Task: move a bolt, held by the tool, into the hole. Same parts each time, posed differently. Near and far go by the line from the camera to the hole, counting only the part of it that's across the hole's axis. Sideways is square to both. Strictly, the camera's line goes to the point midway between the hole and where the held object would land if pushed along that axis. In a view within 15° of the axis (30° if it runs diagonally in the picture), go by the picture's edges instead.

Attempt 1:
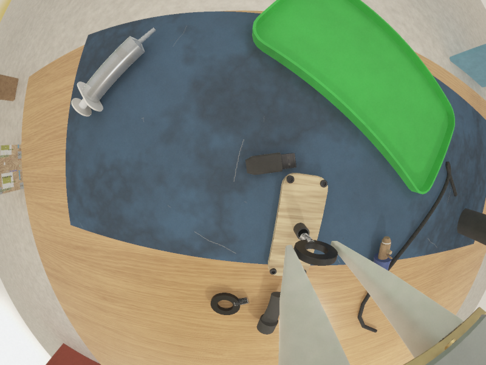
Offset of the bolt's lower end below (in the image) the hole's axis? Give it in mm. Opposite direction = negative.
1.7
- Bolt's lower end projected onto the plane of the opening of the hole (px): (303, 235)
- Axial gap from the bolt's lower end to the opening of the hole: 2.9 mm

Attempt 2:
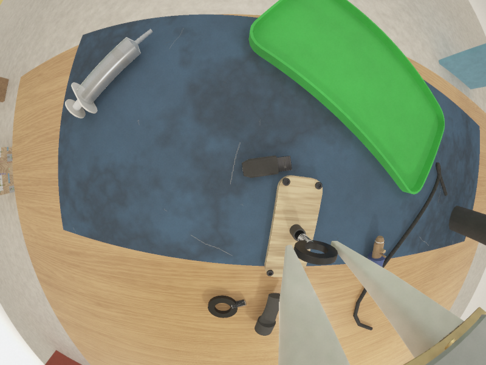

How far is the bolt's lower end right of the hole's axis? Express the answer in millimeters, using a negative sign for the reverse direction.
0.2
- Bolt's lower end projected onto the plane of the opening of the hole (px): (299, 234)
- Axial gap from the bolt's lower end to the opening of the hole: 6.2 mm

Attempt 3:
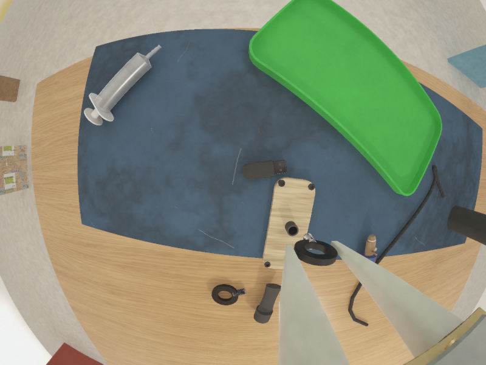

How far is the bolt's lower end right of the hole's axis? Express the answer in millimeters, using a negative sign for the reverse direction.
5.8

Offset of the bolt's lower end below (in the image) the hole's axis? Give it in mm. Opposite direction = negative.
-5.1
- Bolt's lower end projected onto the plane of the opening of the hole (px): (299, 225)
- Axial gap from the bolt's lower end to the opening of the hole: 26.4 mm

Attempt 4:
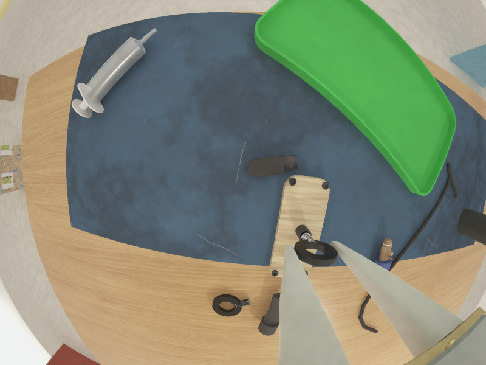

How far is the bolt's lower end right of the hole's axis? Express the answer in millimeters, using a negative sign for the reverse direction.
-0.2

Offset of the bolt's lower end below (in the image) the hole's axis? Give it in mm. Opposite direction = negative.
-0.2
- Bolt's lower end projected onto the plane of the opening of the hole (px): (304, 235)
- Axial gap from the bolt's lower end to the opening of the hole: 2.4 mm

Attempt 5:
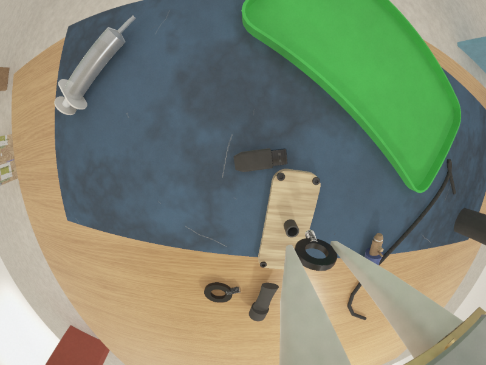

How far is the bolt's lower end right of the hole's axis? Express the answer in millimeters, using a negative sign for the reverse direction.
11.9
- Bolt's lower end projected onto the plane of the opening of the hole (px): (308, 230)
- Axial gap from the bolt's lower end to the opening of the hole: 4.4 mm

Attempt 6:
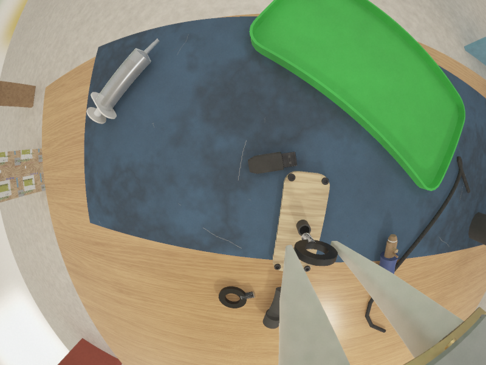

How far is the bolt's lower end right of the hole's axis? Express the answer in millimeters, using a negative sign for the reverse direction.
-1.3

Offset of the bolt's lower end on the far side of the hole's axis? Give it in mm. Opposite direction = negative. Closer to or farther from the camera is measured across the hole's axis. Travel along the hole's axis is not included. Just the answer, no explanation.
2.3
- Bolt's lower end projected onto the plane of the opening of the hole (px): (304, 233)
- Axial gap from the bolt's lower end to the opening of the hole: 7.3 mm

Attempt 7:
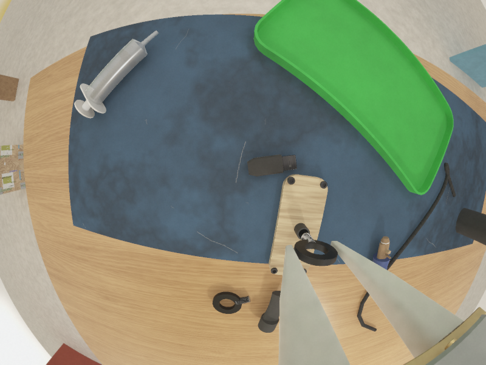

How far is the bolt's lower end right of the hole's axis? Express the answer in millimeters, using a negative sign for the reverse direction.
0.0

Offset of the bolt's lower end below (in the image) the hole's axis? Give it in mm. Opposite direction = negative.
0.0
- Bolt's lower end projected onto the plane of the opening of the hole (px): (303, 233)
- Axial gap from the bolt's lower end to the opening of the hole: 6.5 mm

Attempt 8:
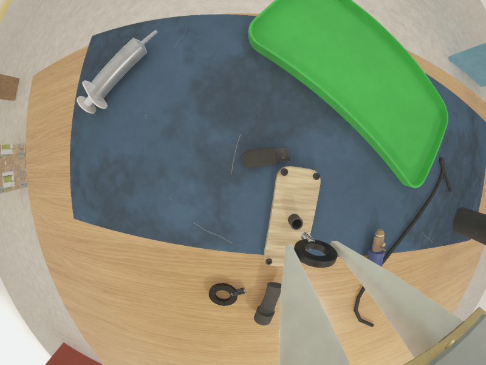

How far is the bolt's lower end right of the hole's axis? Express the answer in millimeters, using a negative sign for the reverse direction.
4.1

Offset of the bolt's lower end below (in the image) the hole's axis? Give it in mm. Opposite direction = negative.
5.5
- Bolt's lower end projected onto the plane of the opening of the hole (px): (300, 229)
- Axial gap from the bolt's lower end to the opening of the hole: 13.4 mm
